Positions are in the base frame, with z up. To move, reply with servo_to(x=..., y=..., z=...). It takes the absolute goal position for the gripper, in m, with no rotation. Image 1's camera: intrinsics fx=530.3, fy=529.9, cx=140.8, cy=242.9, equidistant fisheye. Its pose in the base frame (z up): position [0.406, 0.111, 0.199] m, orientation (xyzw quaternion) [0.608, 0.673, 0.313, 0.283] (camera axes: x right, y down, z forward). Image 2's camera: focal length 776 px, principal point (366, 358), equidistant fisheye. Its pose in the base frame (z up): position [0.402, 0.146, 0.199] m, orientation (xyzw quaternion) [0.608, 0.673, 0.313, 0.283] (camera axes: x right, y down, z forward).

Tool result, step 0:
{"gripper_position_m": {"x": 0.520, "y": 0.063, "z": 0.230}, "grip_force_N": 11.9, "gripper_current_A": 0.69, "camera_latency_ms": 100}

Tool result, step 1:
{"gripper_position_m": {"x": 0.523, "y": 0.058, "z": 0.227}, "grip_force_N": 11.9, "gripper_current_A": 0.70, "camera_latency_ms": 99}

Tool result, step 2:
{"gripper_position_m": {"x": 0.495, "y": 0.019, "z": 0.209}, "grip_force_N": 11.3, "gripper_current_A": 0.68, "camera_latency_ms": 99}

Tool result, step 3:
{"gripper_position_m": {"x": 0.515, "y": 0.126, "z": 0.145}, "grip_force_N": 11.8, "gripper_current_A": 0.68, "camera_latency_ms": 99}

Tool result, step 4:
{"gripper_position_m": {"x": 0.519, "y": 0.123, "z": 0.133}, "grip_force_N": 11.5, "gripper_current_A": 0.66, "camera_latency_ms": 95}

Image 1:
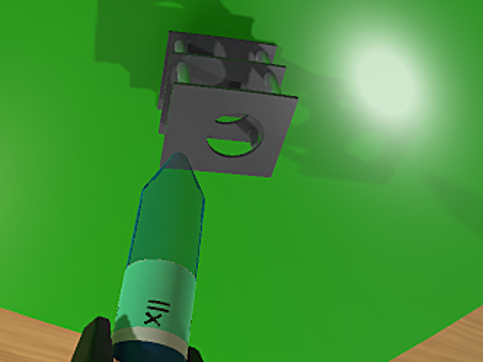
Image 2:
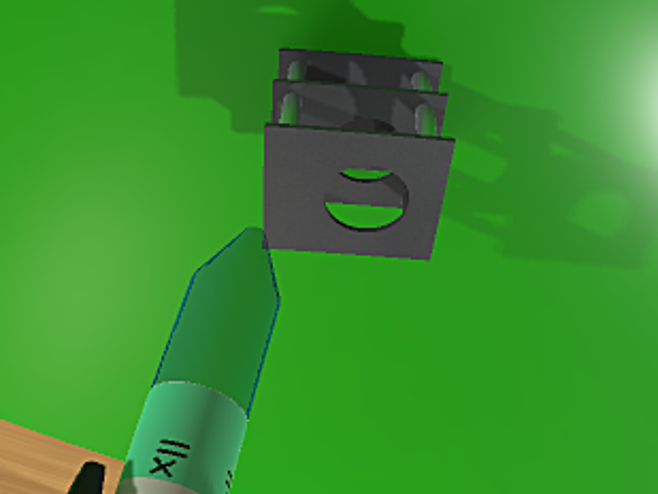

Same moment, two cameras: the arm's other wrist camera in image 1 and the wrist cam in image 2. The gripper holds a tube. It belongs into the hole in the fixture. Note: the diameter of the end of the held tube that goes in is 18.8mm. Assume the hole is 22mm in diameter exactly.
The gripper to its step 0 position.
servo_to(x=0.520, y=0.063, z=0.230)
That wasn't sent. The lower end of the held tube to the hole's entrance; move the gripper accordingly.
servo_to(x=0.532, y=0.148, z=0.101)
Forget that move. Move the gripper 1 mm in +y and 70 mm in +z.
servo_to(x=0.519, y=0.124, z=0.203)
